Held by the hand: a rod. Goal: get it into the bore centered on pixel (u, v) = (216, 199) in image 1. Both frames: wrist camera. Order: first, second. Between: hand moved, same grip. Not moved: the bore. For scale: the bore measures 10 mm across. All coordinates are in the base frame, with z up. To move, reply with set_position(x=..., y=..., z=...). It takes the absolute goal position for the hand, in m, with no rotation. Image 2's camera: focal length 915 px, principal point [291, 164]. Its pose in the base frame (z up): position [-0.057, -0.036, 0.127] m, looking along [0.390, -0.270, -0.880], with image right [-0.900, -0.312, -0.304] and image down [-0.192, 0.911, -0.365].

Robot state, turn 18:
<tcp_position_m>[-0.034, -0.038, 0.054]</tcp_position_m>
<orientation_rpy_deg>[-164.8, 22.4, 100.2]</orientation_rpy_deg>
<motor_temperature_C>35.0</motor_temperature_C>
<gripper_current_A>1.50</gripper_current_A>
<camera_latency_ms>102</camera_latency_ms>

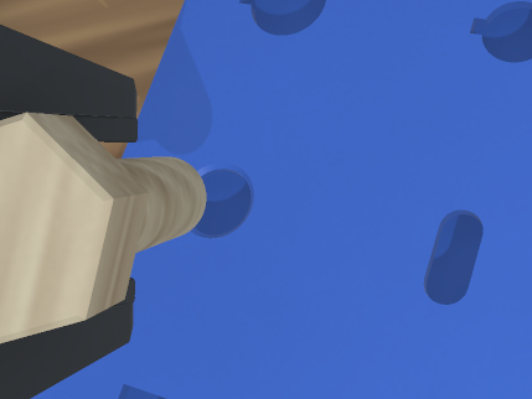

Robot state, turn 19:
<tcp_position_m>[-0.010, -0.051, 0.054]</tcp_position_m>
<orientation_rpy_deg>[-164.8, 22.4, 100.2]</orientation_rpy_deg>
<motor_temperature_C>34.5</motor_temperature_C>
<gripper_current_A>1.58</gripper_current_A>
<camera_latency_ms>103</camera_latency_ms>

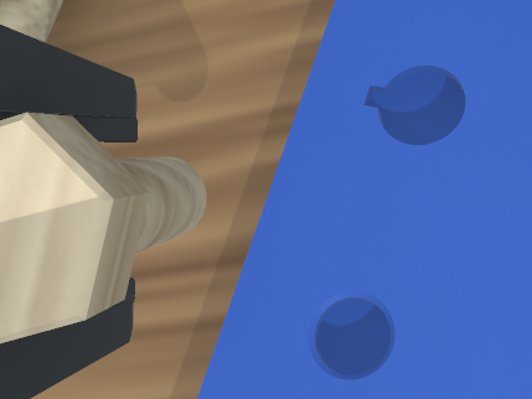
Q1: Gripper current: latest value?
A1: 1.58 A
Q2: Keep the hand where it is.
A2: set_position(x=-0.010, y=-0.051, z=0.054)
